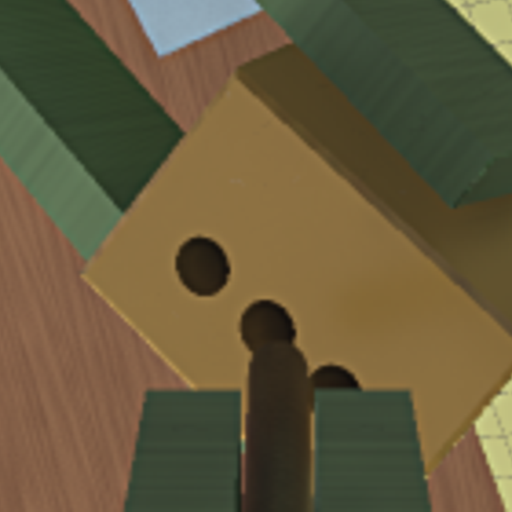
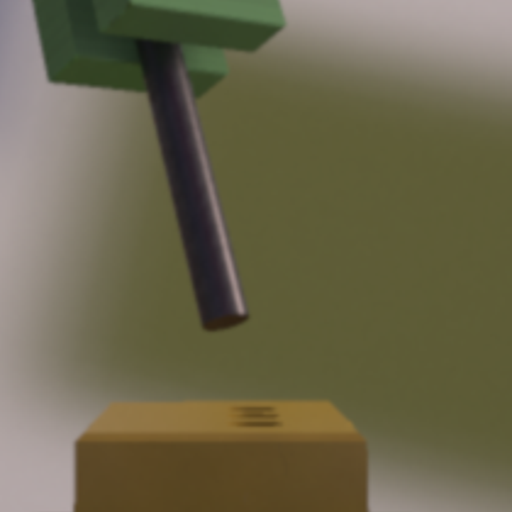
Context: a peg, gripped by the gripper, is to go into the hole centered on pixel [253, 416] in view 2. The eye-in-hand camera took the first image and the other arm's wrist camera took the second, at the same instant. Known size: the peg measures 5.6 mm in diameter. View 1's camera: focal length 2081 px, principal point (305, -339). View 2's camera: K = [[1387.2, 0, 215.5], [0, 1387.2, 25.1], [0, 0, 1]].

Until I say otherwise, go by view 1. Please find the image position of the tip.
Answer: (278, 371)
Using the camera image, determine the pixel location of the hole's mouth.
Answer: (267, 330)
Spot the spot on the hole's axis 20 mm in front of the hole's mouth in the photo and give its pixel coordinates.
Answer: (180, 397)
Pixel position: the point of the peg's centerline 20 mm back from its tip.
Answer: (277, 454)
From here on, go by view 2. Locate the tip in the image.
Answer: (225, 322)
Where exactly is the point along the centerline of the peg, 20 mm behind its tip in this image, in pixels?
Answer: (187, 163)
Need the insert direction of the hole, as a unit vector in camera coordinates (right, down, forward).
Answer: [0.00, 0.98, -0.18]
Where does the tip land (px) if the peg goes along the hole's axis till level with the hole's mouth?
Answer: (226, 412)
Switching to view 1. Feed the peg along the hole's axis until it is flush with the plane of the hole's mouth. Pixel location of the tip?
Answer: (317, 339)
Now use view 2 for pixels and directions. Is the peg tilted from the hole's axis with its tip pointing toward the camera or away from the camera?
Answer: Toward
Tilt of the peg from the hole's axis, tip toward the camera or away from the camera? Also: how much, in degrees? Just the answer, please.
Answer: Toward, 17.6°
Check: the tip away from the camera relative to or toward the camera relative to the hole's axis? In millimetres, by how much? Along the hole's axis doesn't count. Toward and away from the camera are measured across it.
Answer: Away, 4.2 mm
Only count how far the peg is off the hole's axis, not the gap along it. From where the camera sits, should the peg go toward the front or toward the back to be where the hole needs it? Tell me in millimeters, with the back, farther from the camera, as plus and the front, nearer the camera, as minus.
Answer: -4.2 mm
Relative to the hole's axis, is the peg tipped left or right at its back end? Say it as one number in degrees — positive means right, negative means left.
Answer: -13.4
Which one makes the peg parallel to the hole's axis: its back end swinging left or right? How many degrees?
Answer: Right, 13.4°
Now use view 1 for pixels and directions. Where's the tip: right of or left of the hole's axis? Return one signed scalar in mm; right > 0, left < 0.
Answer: +5.1
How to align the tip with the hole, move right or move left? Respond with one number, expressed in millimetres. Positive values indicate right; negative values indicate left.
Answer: -5.1
